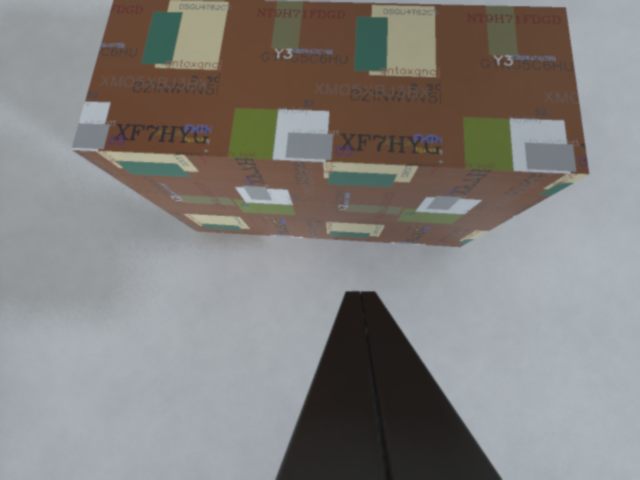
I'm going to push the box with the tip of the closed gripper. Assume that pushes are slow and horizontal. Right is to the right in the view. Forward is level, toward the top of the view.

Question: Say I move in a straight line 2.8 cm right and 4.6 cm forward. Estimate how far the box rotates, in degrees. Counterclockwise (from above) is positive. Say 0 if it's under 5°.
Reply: 18

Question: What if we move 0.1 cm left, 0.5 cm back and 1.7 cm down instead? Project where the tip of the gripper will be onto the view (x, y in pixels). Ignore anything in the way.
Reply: (353, 313)

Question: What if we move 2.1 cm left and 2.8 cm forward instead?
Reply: (299, 222)
